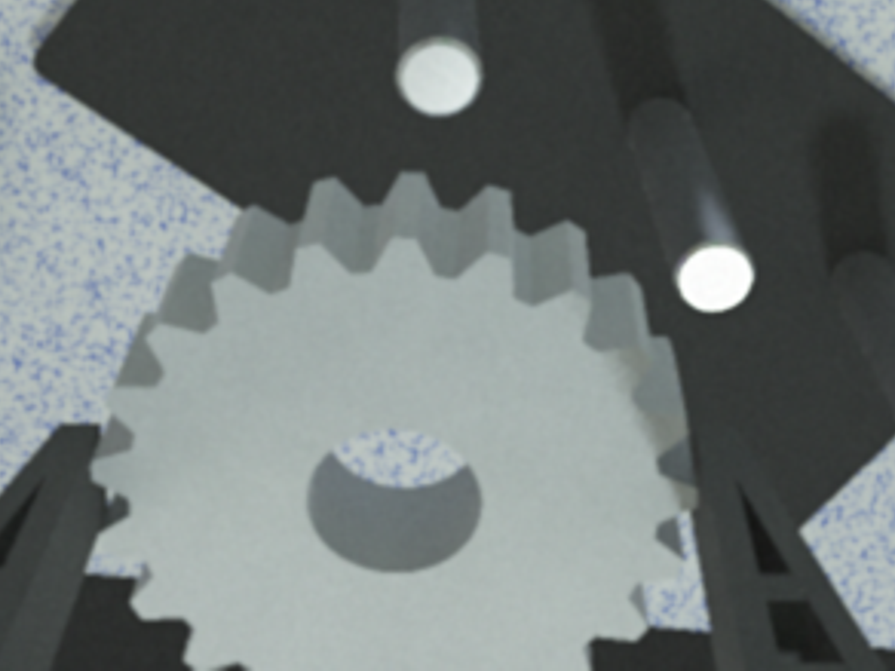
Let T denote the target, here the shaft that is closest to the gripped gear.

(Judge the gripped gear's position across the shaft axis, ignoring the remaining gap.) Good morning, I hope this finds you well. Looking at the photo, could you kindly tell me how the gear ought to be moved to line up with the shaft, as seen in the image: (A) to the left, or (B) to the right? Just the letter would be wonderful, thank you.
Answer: B

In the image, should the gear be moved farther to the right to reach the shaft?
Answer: Yes

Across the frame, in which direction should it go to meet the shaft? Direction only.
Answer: right

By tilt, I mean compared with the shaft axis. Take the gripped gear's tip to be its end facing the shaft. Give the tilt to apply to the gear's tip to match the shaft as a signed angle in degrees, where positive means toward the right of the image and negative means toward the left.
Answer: -3°

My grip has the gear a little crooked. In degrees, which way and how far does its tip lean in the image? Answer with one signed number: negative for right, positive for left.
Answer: -3°
